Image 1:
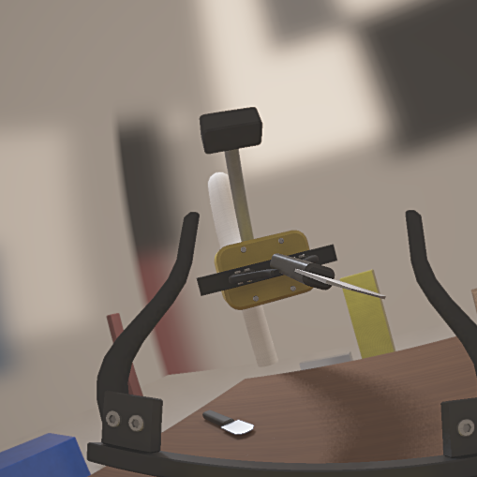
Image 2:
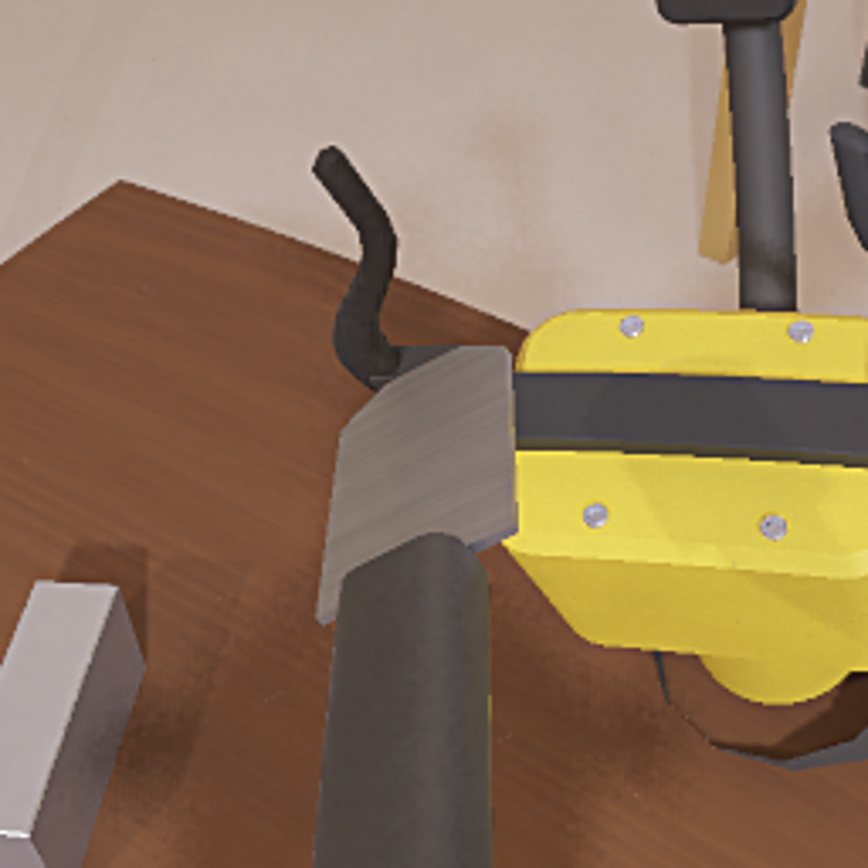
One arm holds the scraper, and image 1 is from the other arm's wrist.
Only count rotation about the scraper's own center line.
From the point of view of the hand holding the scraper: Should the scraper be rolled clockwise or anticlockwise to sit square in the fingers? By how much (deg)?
30° clockwise
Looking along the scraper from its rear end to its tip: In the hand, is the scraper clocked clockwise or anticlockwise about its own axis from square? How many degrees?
30° anticlockwise
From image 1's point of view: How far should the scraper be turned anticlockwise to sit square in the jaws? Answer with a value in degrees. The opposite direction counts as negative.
30
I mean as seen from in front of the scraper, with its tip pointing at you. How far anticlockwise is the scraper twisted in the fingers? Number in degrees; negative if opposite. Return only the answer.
-30
